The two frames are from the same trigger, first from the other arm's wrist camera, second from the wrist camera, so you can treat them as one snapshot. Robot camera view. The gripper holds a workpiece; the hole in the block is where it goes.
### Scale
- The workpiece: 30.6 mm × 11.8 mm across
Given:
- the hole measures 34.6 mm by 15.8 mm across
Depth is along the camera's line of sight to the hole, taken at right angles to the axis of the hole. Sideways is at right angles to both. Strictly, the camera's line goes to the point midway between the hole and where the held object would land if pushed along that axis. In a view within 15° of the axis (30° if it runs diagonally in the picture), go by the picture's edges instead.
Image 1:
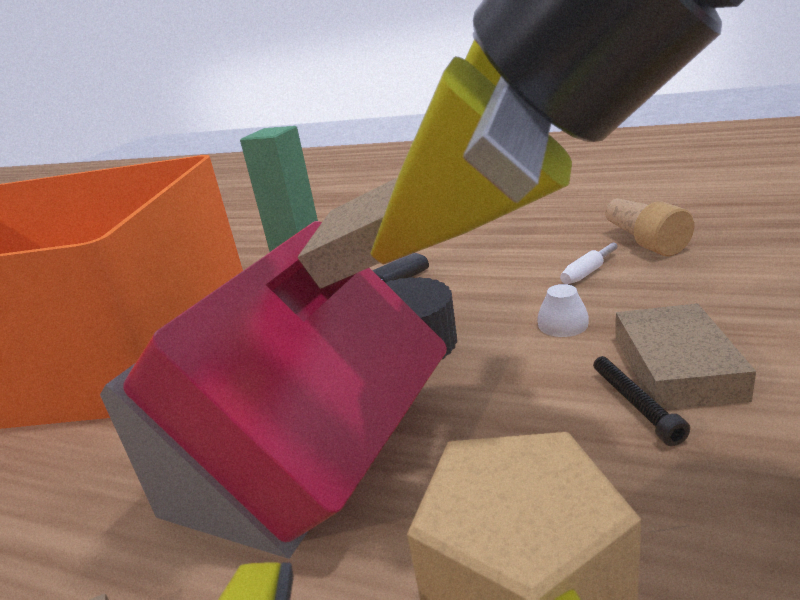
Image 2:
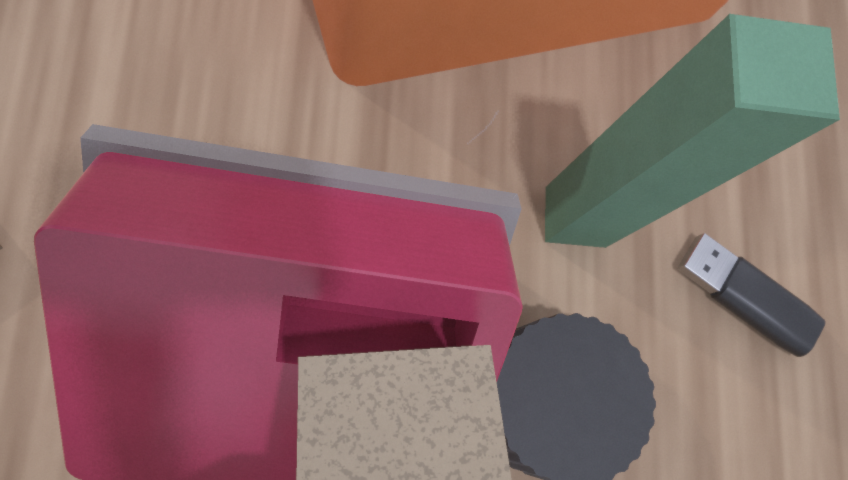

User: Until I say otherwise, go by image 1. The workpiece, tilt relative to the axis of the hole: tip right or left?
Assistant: Left

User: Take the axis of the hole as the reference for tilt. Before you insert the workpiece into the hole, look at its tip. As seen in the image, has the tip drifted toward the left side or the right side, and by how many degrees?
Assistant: The left side, 21 degrees

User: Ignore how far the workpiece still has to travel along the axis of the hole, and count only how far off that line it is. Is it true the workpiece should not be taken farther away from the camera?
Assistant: Yes

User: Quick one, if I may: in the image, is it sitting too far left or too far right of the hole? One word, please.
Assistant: left

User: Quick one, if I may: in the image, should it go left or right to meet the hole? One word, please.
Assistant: right

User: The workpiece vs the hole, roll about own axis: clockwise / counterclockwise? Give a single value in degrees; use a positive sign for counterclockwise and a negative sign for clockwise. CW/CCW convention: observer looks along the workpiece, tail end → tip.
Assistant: 11

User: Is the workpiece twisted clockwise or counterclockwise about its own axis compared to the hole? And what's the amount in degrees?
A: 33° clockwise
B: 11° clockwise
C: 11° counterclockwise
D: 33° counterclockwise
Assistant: C
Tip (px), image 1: (325,247)
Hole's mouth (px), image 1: (314,277)
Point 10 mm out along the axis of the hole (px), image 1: (330,259)
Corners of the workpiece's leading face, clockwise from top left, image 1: (330,210), (349,239), (320,288), (297,257)
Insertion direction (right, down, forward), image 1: [-0.57, 0.53, 0.62]
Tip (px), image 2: (395,366)
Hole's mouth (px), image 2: (375,342)
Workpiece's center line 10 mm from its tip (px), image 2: (399,425)
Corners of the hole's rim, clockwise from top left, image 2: (282,294), (479,322), (459,385), (275,361)
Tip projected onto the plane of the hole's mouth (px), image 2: (396,328)
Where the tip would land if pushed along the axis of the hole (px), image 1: (311,265)
